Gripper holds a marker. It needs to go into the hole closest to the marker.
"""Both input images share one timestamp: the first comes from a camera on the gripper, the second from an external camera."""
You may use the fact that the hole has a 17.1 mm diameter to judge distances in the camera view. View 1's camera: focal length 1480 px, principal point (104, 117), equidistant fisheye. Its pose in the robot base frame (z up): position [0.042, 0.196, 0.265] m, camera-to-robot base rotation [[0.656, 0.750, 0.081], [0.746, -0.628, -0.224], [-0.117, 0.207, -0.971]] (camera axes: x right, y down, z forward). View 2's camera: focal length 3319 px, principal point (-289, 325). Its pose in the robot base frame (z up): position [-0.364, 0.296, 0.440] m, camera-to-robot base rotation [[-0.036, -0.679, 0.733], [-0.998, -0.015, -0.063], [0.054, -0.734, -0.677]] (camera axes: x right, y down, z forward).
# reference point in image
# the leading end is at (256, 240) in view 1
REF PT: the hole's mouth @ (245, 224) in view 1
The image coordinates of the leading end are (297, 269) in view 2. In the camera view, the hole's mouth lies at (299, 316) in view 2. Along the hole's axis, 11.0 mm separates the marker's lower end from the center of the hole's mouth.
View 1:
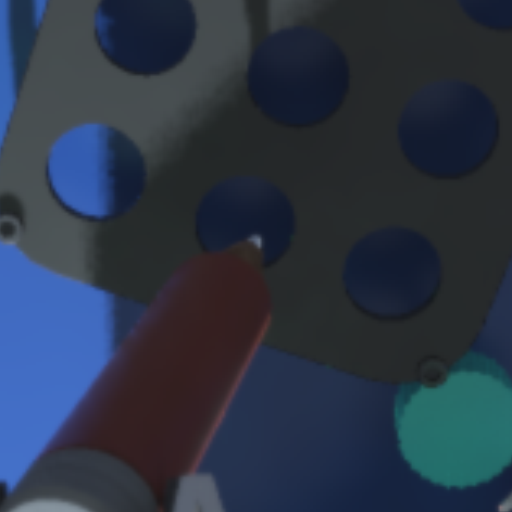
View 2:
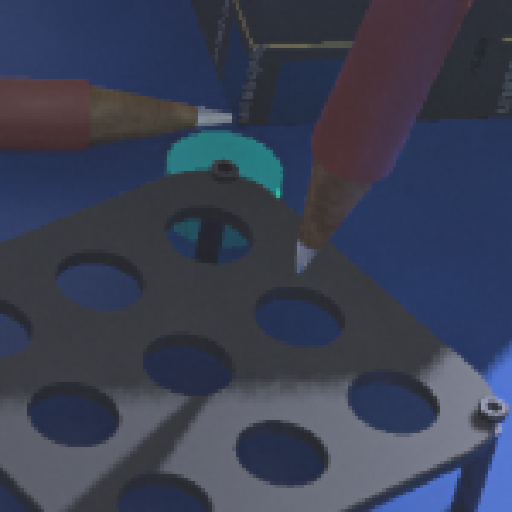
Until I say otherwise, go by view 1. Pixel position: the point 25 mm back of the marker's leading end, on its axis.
(226, 289)
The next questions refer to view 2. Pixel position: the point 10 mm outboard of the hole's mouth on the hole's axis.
(308, 276)
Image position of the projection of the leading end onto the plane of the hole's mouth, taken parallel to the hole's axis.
(287, 313)
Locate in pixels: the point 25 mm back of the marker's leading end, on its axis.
(340, 176)
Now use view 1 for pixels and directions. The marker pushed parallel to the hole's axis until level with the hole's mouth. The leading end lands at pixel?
(257, 221)
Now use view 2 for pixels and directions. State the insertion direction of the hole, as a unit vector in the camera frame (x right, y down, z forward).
[-0.05, 0.73, 0.68]
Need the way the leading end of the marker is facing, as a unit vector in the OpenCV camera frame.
[-0.18, 0.66, 0.73]
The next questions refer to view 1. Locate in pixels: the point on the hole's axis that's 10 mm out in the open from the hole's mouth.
(243, 241)
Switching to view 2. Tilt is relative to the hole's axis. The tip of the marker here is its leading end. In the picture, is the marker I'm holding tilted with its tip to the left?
Yes
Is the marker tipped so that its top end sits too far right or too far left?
right
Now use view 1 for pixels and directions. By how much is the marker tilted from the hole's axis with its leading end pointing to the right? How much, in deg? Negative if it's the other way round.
9
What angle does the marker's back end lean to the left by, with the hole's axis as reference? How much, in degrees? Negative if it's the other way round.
9
